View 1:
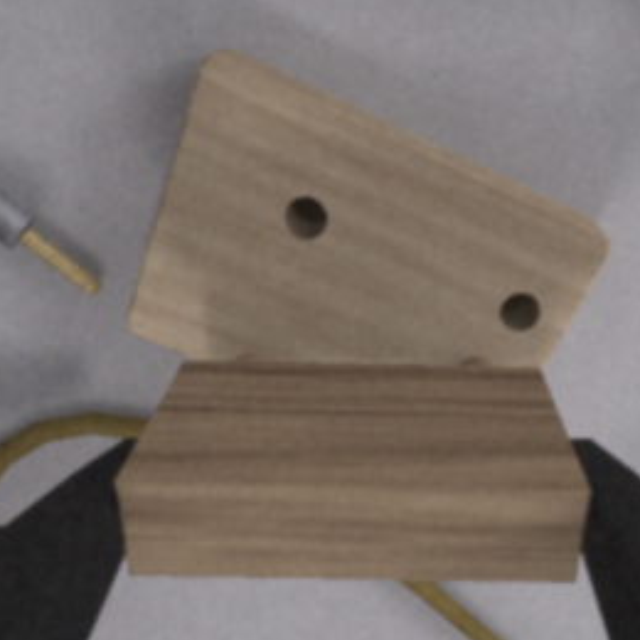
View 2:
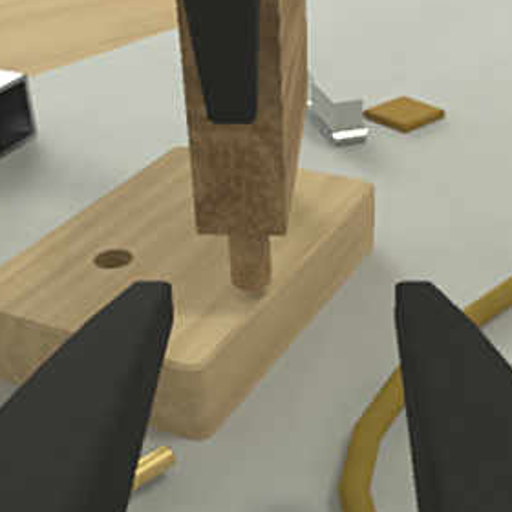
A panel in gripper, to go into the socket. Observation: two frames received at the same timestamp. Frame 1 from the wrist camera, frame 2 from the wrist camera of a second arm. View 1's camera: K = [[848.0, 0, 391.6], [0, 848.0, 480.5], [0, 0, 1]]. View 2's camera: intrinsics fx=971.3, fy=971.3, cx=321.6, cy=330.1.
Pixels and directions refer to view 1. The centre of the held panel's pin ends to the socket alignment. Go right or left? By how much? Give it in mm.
Right, 10.2 mm
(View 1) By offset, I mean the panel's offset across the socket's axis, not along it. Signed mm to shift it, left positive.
-10.2 mm
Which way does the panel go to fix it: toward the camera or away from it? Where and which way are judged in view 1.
Toward the camera, 21.1 mm.
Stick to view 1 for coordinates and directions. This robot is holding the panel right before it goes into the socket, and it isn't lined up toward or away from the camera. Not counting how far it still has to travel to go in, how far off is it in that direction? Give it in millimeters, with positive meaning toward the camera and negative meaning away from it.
-21.1 mm
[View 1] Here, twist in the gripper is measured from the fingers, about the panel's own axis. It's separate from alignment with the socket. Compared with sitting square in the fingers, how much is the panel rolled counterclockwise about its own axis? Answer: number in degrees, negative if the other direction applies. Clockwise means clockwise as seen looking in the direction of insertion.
-1
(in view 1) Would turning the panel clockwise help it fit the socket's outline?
Yes.
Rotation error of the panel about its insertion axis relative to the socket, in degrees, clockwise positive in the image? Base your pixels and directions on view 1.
-22
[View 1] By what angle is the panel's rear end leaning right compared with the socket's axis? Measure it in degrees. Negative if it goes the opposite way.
0
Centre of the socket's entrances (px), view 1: [416, 266]
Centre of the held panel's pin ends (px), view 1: [364, 371]
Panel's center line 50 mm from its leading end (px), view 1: [356, 495]
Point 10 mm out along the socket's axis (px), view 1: [417, 281]
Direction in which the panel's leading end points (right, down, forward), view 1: [0.00, -0.49, 0.87]
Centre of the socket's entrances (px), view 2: [173, 212]
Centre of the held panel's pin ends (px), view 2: [263, 226]
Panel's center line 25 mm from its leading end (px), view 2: [257, 115]
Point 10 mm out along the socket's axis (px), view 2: [168, 171]
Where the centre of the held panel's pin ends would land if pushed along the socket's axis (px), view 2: [263, 234]
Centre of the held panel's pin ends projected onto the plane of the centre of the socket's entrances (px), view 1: [364, 367]
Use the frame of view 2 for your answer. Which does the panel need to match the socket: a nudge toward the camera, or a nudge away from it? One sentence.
It needs a nudge away from the camera.
